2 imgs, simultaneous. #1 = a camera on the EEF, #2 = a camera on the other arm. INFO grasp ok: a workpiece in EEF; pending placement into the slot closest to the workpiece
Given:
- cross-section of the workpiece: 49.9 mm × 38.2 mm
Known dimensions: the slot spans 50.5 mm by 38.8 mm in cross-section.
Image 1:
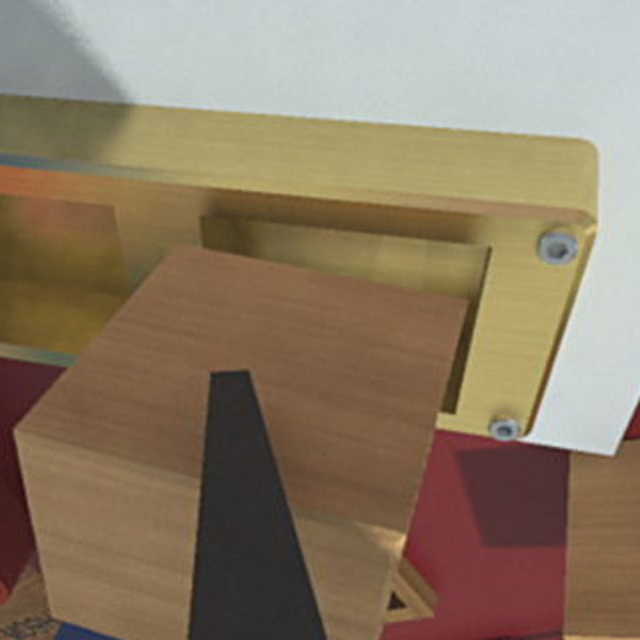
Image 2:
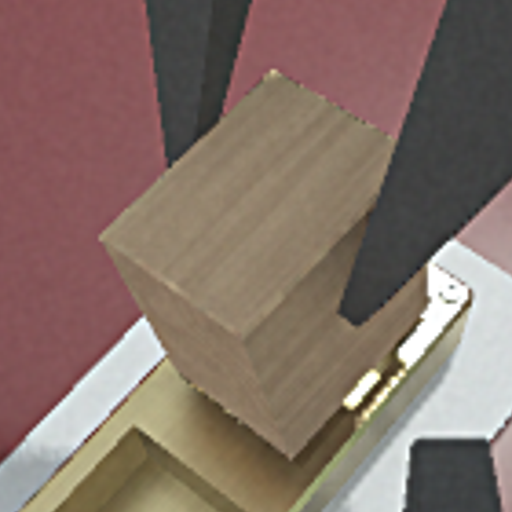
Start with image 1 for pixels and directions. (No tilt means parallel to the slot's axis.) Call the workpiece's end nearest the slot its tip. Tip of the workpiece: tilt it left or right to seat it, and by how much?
Left by 4°
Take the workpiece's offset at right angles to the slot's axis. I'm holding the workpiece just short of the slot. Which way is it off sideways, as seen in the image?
Left.
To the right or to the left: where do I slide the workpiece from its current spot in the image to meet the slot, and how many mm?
To the right, 2.3 mm
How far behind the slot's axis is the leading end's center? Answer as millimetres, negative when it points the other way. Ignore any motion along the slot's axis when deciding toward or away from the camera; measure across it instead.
+2.3
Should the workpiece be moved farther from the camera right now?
No
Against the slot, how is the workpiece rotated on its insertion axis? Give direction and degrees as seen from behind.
Clockwise 3°
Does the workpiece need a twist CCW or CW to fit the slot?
It needs a 3° twist CCW.
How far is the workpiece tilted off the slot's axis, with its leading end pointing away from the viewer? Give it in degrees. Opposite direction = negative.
+7
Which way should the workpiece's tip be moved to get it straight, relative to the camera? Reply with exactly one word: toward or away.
toward
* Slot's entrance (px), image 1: (334,320)
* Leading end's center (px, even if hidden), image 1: (307,362)
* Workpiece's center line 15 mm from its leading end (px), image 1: (283,409)
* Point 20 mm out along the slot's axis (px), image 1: (310,392)
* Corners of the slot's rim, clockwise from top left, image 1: (198,215), (492,247), (455,415), (215,376)
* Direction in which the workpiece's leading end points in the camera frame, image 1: [0.34, -0.64, 0.69]
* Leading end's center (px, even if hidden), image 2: (302,339)
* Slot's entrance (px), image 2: (304,347)
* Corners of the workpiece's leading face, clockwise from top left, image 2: (311,234), (425,308), (291,456), (180,369)
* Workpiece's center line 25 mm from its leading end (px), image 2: (285,282)
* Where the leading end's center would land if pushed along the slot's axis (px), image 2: (302,358)
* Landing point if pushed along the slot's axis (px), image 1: (320,326)
